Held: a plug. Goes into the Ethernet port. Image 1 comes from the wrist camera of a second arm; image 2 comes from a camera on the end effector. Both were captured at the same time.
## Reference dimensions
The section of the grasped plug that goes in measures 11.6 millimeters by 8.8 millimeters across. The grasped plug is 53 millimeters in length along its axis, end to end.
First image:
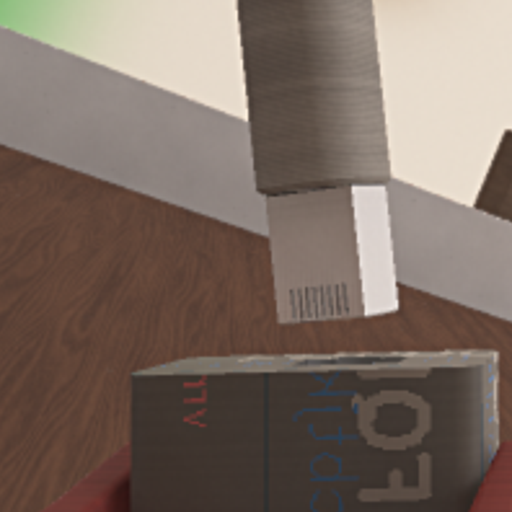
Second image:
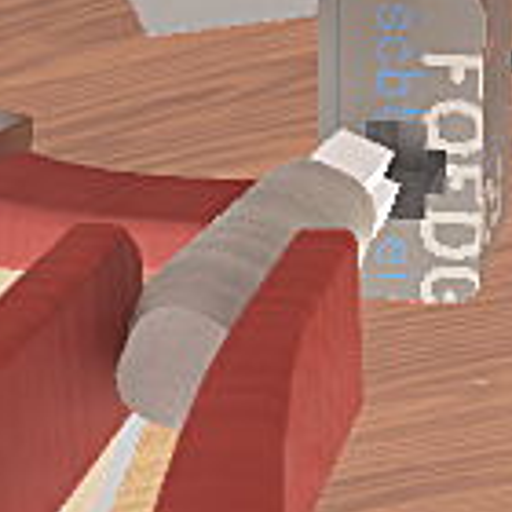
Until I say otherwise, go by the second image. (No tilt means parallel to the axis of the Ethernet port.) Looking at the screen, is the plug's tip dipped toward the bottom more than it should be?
Yes
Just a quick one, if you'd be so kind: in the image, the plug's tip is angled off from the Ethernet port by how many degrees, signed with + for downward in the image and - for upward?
+5.5°
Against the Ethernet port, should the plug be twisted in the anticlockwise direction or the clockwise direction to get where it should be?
anticlockwise
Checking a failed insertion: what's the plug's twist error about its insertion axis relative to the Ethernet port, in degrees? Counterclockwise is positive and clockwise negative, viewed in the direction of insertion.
-21.5°
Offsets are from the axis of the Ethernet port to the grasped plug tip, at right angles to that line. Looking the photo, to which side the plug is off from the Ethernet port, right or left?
Left
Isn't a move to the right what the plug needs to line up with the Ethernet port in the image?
Yes
